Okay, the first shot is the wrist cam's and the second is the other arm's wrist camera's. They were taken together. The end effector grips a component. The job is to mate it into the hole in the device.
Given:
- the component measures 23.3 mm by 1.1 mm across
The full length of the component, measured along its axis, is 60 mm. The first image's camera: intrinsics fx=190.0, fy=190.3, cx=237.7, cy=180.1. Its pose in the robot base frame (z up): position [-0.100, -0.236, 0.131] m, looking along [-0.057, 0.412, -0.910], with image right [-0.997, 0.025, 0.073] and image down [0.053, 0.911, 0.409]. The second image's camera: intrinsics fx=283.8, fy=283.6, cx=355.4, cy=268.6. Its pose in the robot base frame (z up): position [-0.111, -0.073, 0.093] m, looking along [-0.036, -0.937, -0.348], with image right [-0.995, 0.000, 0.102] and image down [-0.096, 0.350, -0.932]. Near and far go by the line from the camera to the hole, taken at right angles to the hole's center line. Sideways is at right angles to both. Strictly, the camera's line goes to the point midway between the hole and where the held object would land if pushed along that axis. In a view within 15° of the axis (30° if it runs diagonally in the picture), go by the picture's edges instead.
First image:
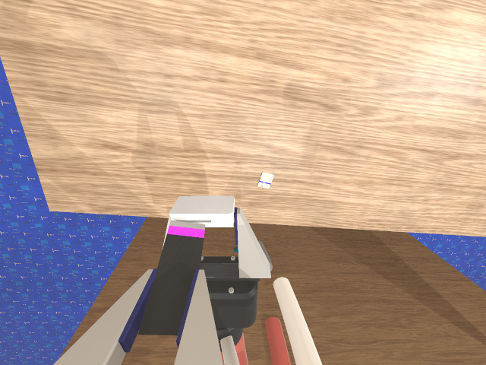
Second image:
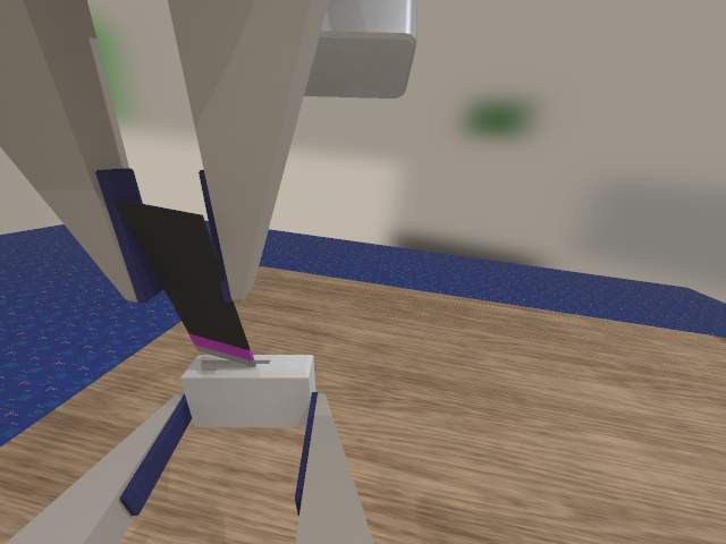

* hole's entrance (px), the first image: (193, 221)
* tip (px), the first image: (188, 222)
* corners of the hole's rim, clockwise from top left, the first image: (176, 220), (210, 220), (211, 222), (176, 222)
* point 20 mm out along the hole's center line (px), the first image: (185, 242)
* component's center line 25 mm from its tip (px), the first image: (180, 259)
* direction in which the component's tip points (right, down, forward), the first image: [-0.01, -0.69, 0.72]
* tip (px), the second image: (226, 357)
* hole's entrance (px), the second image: (236, 361)
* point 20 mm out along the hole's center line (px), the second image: (226, 313)
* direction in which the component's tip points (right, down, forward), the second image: [-0.03, 0.77, 0.64]
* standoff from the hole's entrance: 1.6 mm
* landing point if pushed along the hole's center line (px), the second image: (227, 361)
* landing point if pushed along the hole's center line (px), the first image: (189, 221)
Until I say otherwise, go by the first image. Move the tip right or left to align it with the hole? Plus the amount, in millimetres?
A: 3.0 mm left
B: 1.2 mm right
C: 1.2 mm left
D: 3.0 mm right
D
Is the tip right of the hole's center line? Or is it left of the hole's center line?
left
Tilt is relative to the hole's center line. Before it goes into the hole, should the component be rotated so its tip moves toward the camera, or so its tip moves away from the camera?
It should be rotated so its tip moves away from the camera.
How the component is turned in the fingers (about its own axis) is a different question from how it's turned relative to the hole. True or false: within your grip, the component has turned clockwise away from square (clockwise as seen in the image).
True
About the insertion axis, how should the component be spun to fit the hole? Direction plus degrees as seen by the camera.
CCW 15.3°
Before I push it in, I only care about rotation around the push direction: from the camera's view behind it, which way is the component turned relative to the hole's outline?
Clockwise
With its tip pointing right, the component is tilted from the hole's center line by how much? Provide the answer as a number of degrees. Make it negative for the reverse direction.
-8.9
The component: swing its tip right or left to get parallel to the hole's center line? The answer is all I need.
right
